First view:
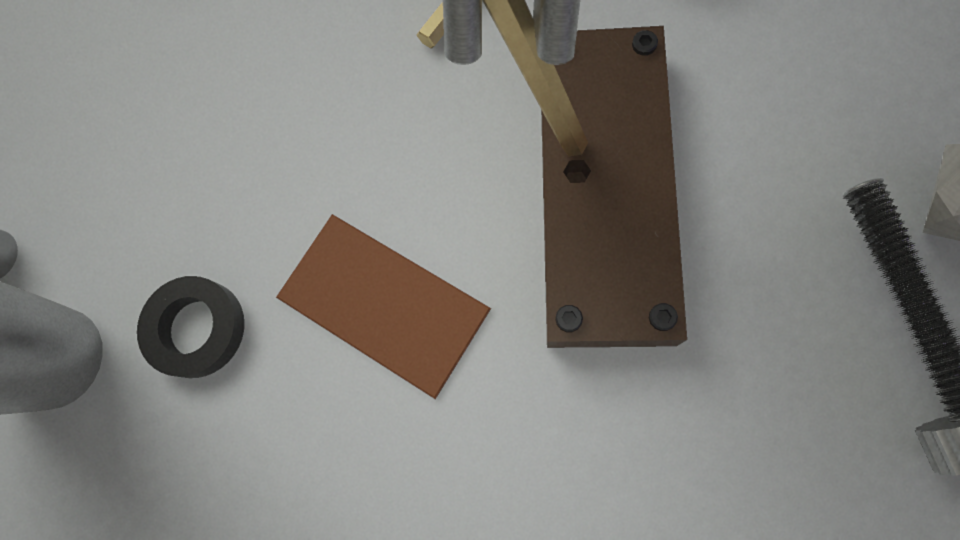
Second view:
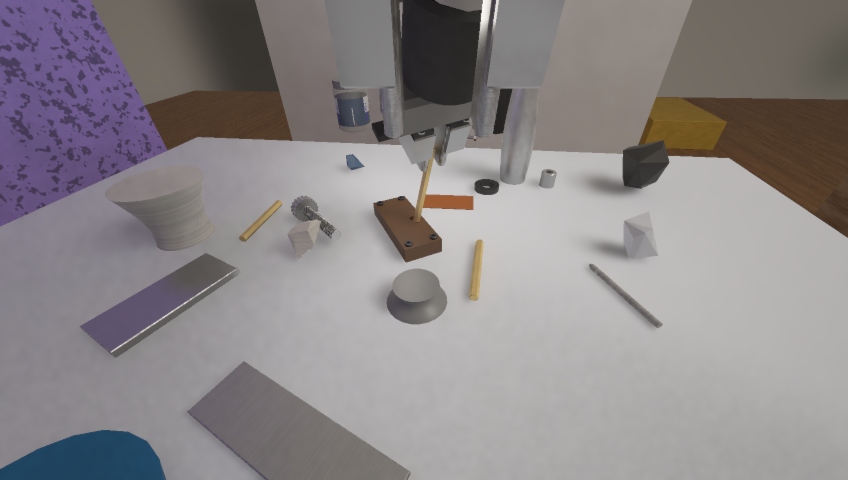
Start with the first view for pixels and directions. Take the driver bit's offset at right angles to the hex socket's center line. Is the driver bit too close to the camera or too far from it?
Too far
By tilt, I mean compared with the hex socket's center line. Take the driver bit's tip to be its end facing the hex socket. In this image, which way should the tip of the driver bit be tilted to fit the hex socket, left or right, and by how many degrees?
Left, 14 degrees
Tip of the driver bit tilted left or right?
Right
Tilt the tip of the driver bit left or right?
Left
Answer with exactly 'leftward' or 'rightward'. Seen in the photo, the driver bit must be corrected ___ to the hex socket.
rightward
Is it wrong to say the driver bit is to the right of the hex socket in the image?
Yes
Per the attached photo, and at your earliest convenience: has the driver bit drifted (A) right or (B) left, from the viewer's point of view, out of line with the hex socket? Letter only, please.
B
